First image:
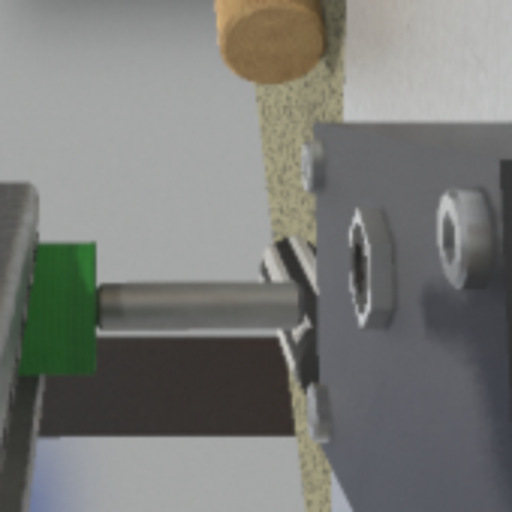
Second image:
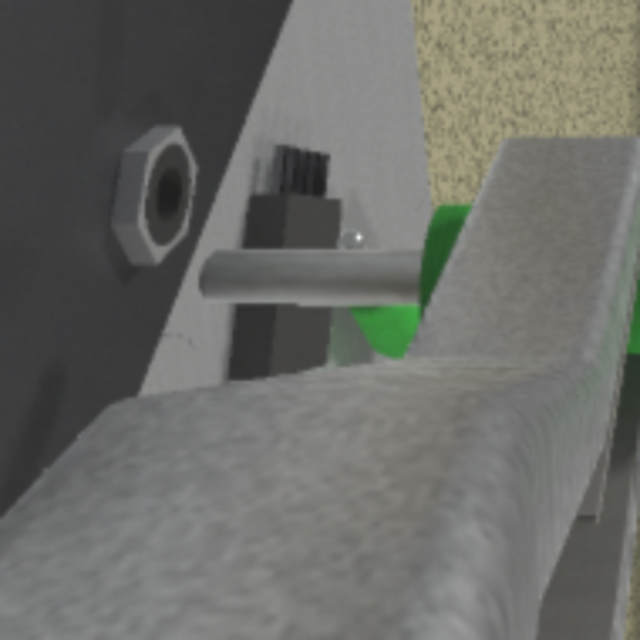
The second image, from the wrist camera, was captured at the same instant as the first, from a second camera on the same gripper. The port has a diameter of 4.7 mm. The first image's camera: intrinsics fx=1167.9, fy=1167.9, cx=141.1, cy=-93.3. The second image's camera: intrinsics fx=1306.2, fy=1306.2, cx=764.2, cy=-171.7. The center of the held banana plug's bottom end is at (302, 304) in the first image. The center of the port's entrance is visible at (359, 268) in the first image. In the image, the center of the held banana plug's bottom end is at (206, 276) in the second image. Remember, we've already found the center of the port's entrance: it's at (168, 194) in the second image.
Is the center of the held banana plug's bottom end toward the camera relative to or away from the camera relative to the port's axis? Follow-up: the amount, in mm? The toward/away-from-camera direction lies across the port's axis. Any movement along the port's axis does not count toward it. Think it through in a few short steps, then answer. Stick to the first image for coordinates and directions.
The first image: tip at (302, 304), port at (359, 268)
The second image: tip at (206, 276), port at (168, 194)
Let g be the gap along the axis, d the offset away from the first image's camera, and s the offset downward in the first image
s ≈ 3.2 mm
In the first image it looks 5.0 mm out along the axis: 0.98 g + 0.18 d = 5.0
In the second image it looks 6.1 mm across the axis (down is positive): -0.89 d - 0.45 s = 6.1
Solving: g = 6.7 mm, d = -8.5 mm
So: toward, 8.5 mm
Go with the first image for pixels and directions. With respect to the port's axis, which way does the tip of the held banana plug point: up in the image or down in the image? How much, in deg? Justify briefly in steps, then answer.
Tip at (302, 304)
20 mm back along its center line: (72, 307)
If it were straight, that would be at (72, 304)
The difference has a component of 2.1 px down in the image
At about 12.19 px/mm, that's 2.1 / 12.19 = 0.2 mm
Its rear end leans asin(0.2 / 20) = 1° that way, so its tip points up in the image
So: up, 1 degree
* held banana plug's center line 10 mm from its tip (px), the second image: (335, 276)
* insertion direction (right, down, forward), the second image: [-1.00, 0.00, 0.00]
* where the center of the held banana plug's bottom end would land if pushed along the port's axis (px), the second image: (121, 276)
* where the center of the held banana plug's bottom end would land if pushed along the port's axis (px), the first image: (378, 304)
